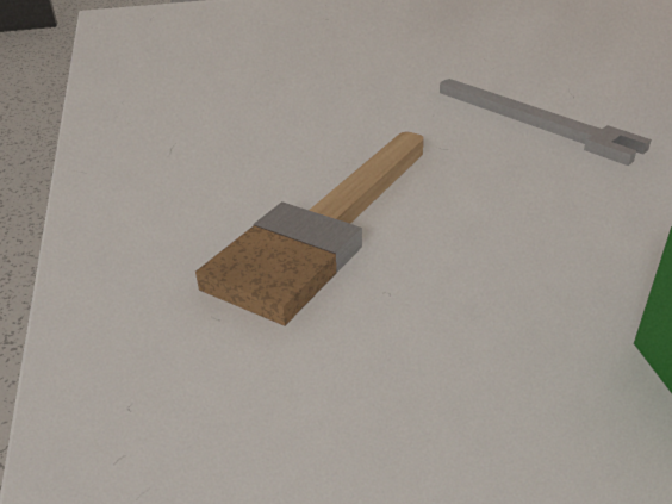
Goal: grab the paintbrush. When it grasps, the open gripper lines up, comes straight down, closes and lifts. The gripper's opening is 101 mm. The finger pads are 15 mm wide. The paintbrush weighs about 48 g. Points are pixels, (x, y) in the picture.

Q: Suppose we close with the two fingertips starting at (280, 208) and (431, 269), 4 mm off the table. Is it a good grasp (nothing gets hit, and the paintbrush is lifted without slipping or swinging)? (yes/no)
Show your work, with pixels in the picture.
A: Way in: clear.
The fingers overlap it by 9 mm from their tips.
Width at the pads: 52 mm
Once gripped, the pads press on it head-on.
Weight: about 48 g
Center of mass: (322, 223), 3 mm horizontally from the middle of where it's gripped
The pads can hold that.
Answer: yes
